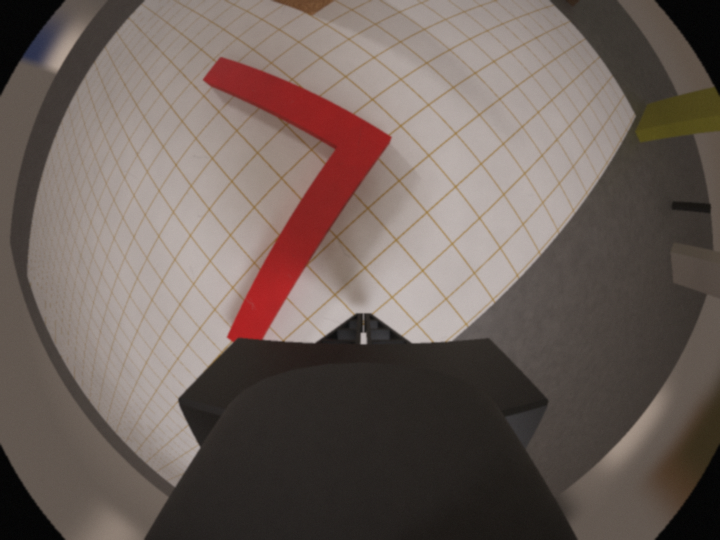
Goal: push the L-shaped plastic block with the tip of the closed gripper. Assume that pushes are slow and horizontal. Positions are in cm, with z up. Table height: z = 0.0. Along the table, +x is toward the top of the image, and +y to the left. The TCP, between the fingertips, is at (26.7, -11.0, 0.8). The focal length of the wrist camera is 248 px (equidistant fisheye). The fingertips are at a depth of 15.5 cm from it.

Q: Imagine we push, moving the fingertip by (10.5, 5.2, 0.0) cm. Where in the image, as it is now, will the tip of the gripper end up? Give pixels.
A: (279, 150)

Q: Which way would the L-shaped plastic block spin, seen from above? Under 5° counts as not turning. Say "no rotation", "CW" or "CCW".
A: no rotation
